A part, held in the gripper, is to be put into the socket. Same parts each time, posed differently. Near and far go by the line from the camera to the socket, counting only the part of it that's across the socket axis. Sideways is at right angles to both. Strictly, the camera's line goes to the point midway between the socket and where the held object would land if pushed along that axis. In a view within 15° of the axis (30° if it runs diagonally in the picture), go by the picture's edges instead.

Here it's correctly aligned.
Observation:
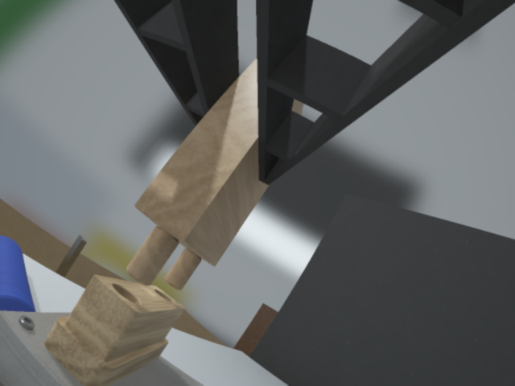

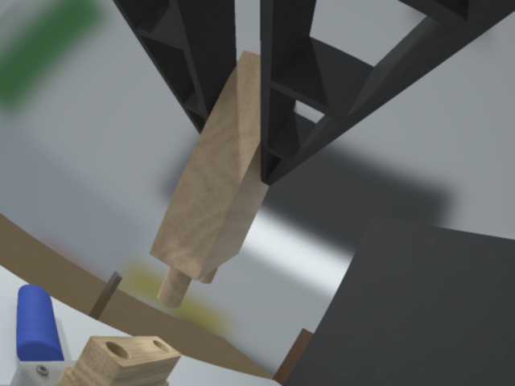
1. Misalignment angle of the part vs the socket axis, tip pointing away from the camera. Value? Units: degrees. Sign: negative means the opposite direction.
18
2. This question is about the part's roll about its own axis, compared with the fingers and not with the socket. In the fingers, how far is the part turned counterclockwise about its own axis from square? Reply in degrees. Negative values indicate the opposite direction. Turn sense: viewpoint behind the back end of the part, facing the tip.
1
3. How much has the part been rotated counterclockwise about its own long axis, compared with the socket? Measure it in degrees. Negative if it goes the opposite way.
9
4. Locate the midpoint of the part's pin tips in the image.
[187, 290]
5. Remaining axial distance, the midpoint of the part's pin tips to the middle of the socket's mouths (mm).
27.1 mm

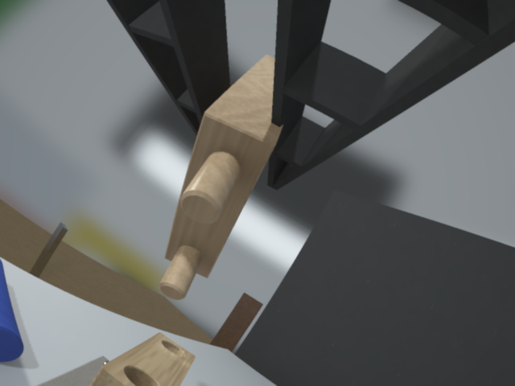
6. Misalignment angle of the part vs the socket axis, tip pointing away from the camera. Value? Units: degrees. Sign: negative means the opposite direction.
-34
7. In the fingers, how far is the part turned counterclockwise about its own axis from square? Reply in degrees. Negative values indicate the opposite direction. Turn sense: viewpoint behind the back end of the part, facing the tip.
5
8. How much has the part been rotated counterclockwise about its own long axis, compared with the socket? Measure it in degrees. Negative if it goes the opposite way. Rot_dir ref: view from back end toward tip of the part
4
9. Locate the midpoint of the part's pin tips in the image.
[181, 260]
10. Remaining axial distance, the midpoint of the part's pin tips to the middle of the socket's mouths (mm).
25.3 mm

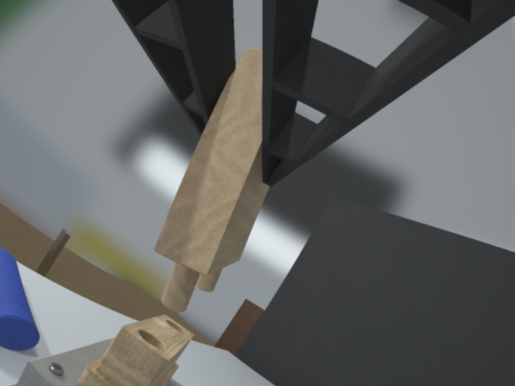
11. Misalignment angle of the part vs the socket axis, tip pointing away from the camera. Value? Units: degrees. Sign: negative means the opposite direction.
12
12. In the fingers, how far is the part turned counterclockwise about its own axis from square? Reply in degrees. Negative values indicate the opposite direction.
1
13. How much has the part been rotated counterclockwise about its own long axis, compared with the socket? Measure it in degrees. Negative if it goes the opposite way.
-4
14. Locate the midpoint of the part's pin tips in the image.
[190, 296]
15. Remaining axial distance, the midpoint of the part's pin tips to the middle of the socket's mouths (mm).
14.1 mm

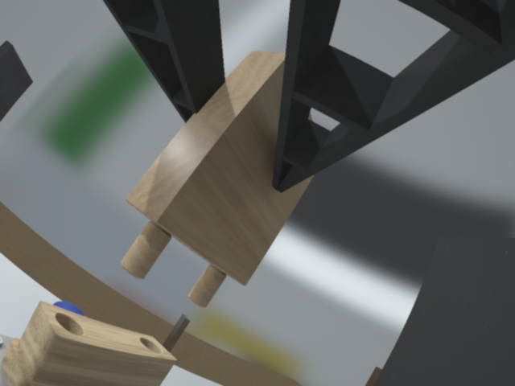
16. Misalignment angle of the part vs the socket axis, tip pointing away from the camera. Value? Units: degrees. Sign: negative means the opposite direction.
1
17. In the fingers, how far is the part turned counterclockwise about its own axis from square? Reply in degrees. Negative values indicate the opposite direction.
-25
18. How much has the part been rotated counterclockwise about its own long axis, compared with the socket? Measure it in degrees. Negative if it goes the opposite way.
1
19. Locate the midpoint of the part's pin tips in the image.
[167, 290]
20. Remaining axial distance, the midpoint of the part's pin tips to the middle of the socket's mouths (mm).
19.7 mm

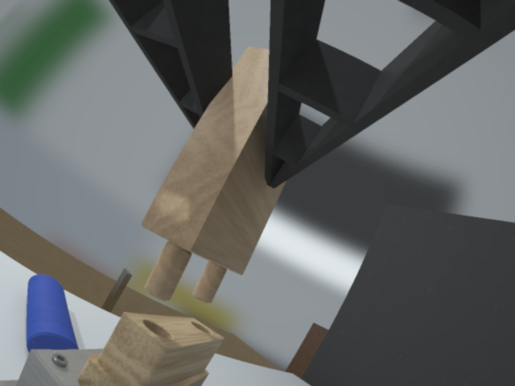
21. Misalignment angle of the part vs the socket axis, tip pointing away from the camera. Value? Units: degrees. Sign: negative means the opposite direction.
1
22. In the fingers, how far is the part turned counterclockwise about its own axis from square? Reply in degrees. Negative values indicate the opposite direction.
-10
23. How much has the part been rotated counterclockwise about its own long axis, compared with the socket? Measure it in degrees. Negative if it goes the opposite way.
0
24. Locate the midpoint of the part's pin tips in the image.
[182, 298]
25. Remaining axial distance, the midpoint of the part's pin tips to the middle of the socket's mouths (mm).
7.6 mm

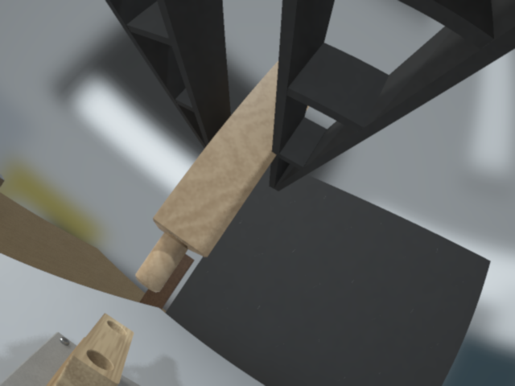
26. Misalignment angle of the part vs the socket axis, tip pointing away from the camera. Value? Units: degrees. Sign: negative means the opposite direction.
0
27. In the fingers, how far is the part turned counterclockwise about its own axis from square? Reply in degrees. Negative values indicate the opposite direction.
20
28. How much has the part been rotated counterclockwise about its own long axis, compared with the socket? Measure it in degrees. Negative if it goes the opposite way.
0
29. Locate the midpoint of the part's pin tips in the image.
[149, 276]
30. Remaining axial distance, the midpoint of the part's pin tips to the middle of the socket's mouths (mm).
27.6 mm

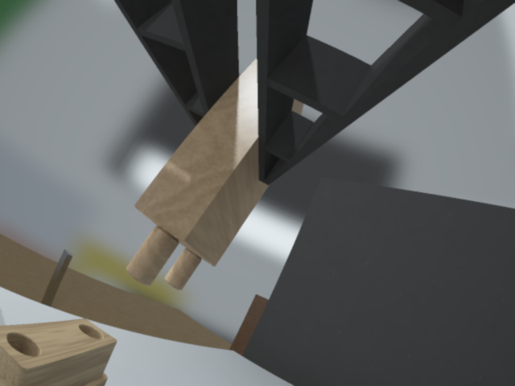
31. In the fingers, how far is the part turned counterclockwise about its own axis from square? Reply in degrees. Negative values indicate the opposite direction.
0
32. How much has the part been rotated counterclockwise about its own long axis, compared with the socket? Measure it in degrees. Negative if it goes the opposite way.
-2
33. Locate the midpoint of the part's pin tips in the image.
[157, 282]
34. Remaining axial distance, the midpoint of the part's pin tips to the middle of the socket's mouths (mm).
25.1 mm
